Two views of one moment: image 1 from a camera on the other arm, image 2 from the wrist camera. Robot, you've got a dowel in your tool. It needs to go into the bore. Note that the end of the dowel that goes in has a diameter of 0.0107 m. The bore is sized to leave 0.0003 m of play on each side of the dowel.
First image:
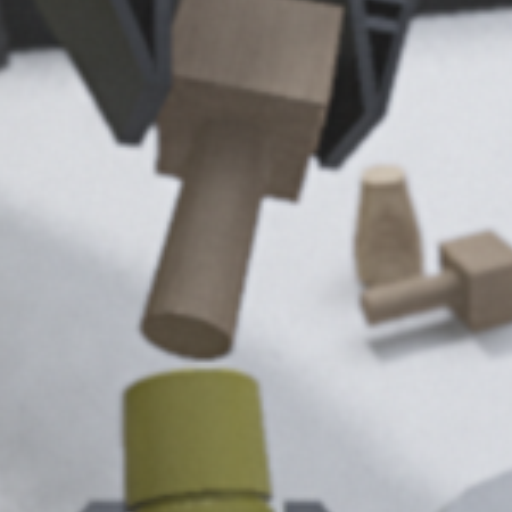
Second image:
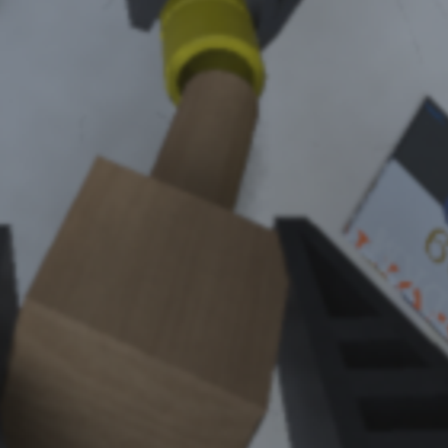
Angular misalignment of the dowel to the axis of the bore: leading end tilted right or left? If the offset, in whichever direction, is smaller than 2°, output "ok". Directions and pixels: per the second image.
Right
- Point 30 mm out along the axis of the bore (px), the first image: [172, 151]
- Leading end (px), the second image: [221, 104]
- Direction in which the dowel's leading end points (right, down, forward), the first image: [-0.20, 0.77, -0.61]
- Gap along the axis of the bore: 5.5 mm
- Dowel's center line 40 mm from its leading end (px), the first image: [248, 81]
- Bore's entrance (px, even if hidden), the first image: [190, 388]
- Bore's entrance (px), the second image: [215, 81]
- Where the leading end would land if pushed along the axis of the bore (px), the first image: [189, 388]
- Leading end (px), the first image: [185, 338]
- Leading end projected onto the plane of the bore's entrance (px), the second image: [216, 80]
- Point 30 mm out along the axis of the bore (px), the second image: [246, 240]

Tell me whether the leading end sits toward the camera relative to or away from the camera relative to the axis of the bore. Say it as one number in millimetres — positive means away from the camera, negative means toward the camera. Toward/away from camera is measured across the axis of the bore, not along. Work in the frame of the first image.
-0.1
